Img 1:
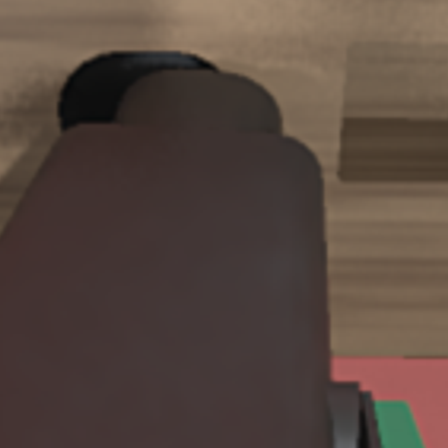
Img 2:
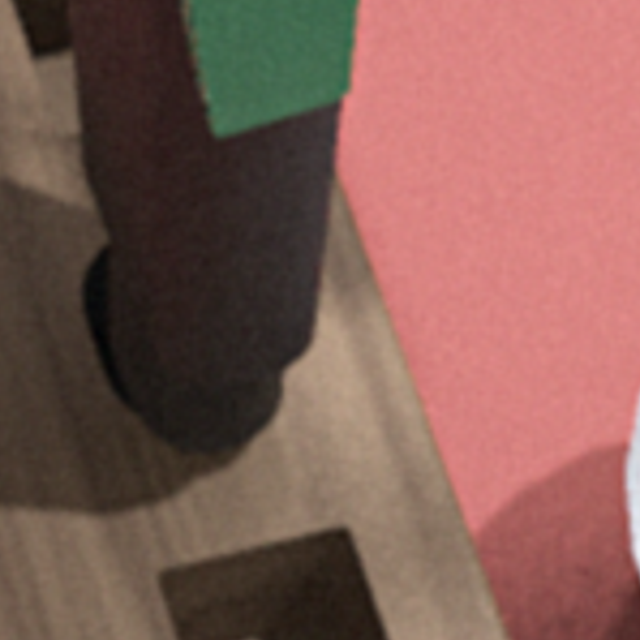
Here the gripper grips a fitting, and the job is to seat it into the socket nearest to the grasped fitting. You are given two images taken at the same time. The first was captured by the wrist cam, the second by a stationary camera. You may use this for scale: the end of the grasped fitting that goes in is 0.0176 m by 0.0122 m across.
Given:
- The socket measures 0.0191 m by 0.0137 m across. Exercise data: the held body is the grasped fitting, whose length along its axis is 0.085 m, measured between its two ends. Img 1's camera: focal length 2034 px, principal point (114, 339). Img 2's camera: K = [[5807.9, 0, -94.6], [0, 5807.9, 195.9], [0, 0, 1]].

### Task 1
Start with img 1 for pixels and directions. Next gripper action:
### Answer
Swing the fitting's back end 8 degrees right, pivoting on its tip. Move the fitting 5.8 mm left and 0.5 mm toward the camera. Then push it straight in.
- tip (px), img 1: (201, 117)
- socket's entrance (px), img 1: (146, 111)
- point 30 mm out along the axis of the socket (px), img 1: (151, 236)
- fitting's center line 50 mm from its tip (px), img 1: (143, 349)
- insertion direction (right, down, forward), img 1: [0.00, -0.49, 0.87]
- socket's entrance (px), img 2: (174, 325)
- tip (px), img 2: (196, 377)
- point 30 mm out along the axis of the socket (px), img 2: (193, 137)
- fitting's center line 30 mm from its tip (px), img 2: (198, 147)
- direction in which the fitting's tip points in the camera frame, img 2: [0.03, 0.61, 0.79]
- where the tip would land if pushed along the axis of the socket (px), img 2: (195, 386)
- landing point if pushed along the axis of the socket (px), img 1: (201, 111)
